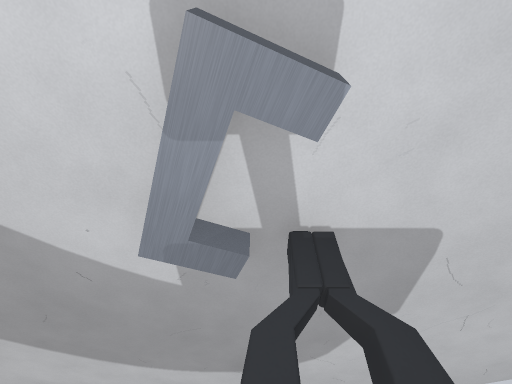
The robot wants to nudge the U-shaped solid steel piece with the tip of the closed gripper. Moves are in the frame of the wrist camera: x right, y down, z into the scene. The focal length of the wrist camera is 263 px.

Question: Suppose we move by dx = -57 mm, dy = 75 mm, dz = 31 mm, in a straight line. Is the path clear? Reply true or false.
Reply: true

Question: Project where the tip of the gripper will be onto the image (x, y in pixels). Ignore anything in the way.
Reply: (189, 373)

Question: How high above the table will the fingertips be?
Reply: 25 mm

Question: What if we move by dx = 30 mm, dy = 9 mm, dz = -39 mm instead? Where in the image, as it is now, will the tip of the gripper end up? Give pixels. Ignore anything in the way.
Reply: (455, 302)
